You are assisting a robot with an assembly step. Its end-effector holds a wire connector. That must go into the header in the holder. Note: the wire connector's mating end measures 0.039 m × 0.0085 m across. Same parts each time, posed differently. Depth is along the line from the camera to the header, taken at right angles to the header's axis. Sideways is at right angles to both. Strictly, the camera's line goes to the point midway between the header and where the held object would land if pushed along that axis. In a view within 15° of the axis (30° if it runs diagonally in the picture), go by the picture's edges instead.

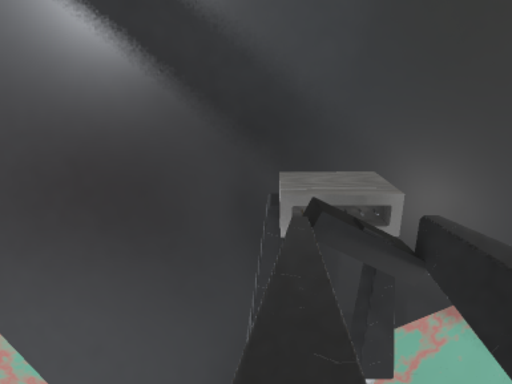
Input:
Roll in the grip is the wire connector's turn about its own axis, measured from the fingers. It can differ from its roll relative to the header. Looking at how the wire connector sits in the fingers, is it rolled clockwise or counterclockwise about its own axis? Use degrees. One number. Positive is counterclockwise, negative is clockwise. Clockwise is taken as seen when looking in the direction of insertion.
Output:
-27.6

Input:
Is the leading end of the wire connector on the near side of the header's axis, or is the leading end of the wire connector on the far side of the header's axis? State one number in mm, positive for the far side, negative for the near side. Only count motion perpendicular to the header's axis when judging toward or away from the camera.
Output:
+2

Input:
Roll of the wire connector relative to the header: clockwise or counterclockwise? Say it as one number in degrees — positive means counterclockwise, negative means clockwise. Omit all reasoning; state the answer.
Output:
-27.6

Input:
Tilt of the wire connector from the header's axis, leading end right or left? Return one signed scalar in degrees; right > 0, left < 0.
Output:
-3.4

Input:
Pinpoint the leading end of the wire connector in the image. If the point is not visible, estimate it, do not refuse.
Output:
(352, 228)

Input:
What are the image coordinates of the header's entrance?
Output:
(341, 216)

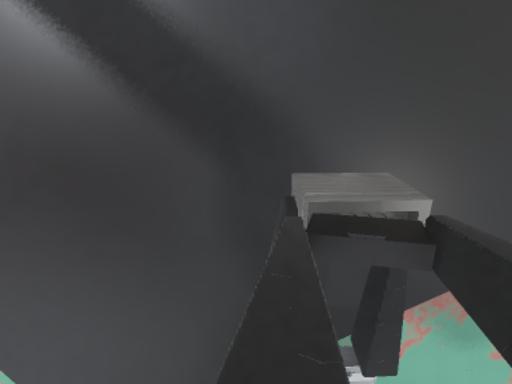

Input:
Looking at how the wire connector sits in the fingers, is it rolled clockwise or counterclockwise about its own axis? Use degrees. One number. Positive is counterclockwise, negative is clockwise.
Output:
-0.1

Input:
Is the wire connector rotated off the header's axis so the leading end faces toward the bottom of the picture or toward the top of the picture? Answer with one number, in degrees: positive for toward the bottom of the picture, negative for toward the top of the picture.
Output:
0.0

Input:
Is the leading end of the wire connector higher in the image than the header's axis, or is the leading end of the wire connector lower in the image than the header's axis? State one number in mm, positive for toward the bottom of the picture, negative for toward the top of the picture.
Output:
-1

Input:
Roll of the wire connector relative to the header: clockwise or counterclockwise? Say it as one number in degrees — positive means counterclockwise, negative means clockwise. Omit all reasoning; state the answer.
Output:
+1.2

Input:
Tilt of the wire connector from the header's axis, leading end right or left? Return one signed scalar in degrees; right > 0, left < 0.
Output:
+18.6

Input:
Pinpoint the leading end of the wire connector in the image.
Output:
(364, 227)

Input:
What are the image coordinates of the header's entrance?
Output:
(368, 222)

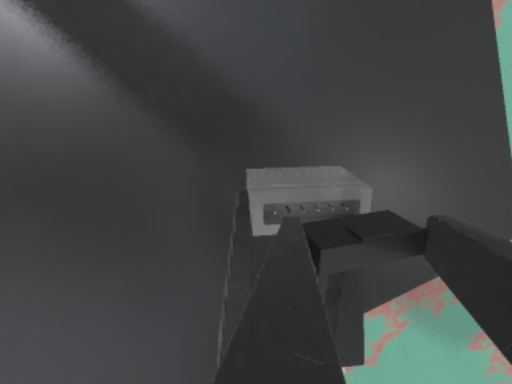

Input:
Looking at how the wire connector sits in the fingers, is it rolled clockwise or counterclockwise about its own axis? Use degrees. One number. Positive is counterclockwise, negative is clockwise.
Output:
-0.7

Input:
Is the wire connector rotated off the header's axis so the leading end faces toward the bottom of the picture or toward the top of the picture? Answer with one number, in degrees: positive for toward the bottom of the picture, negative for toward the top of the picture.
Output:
-2.5

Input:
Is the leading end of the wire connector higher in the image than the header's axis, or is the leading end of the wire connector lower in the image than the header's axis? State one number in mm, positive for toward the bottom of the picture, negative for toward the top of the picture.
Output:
+1

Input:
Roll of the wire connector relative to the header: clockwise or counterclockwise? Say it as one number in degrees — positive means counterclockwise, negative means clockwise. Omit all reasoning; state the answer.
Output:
0.0

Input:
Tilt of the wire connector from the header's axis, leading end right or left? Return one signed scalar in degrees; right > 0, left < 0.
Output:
-13.4

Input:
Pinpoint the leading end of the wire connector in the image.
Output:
(343, 226)

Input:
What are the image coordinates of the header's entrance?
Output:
(312, 212)

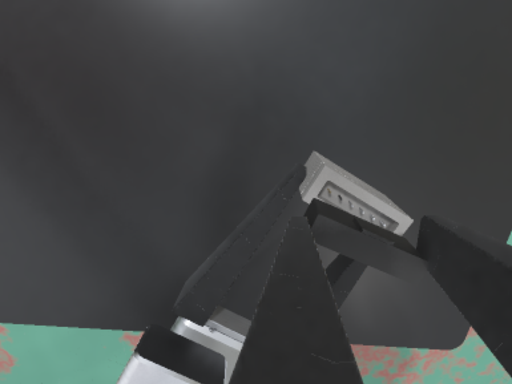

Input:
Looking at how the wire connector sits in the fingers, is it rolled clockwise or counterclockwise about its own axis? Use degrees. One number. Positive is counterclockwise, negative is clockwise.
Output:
-24.8

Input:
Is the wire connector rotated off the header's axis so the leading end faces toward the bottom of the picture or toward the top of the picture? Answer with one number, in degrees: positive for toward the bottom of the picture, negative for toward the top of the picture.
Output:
0.0

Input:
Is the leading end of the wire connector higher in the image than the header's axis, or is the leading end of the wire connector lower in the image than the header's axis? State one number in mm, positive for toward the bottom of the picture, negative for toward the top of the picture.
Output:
-2

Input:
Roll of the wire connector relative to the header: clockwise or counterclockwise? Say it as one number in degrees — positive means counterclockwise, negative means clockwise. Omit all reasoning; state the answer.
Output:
+6.8

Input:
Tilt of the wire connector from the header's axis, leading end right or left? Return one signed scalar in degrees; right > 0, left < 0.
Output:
0.0

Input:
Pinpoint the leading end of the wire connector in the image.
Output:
(355, 227)

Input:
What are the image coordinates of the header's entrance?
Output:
(358, 210)

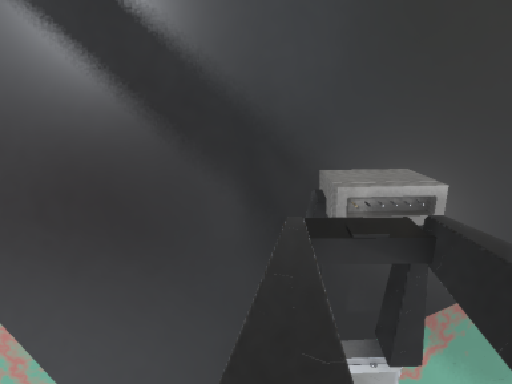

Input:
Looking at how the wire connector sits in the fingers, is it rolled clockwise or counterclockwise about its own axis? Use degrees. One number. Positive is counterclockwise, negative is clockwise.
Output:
0.0

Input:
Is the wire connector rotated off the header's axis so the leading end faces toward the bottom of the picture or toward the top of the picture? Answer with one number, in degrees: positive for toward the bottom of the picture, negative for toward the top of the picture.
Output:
-1.8

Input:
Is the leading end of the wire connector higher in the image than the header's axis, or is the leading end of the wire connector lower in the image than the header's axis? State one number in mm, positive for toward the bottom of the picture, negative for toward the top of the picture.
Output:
+1

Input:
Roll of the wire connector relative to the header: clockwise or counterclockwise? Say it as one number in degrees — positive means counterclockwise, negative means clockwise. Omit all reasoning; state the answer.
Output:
0.0

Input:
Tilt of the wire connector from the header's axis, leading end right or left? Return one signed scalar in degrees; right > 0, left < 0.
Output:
+2.5

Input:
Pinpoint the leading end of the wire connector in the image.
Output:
(355, 227)

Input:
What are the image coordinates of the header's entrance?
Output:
(391, 206)
